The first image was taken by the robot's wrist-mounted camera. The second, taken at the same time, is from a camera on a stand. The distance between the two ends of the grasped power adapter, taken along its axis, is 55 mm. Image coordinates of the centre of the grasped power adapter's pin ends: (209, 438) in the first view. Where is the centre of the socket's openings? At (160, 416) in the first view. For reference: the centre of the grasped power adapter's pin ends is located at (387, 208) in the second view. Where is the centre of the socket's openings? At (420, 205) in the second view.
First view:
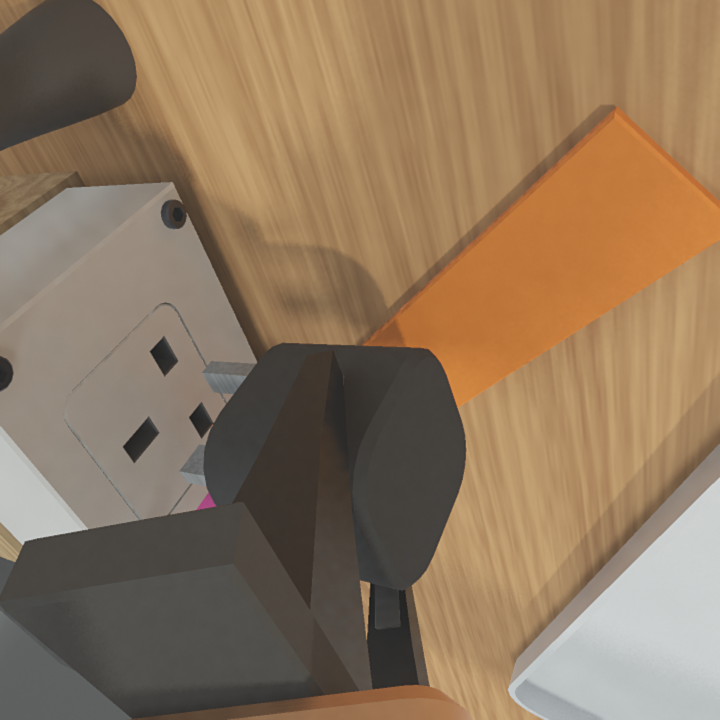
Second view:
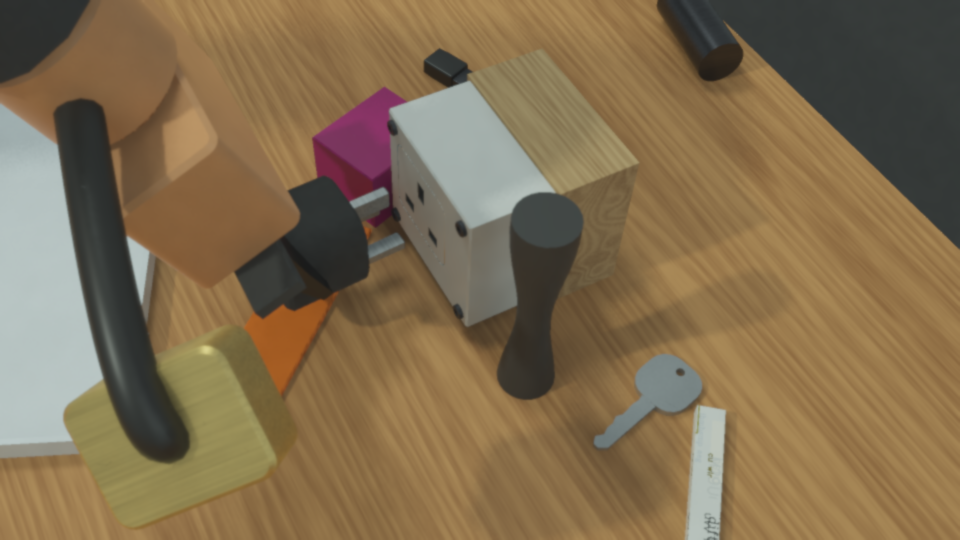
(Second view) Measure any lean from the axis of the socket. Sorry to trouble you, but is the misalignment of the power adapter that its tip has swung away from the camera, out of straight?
Yes
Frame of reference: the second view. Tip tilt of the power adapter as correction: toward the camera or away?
As correction, the tip should be tilted 2° toward the camera.
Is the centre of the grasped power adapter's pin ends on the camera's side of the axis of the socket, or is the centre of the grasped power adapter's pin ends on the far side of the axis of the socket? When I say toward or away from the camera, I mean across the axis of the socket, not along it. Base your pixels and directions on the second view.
Far side
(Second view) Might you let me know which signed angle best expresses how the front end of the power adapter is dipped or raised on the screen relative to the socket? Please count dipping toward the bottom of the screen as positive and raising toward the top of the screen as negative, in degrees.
-3°
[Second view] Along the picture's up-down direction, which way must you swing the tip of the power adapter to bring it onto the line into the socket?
Downward
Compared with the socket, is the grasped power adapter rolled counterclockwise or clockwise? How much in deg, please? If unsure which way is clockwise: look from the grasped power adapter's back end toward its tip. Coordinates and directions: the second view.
1° counterclockwise
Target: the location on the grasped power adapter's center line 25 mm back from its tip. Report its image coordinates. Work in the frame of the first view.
(295, 450)
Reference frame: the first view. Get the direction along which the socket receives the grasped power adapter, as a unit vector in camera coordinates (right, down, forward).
[-0.88, -0.09, 0.48]
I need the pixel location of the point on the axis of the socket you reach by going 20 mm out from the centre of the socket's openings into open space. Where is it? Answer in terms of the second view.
(378, 222)
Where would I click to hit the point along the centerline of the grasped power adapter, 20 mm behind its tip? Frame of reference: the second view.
(345, 226)
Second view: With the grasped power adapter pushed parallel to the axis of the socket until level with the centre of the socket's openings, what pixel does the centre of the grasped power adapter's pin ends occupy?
(416, 197)
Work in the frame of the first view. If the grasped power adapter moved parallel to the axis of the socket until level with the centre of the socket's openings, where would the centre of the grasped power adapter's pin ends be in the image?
(168, 430)
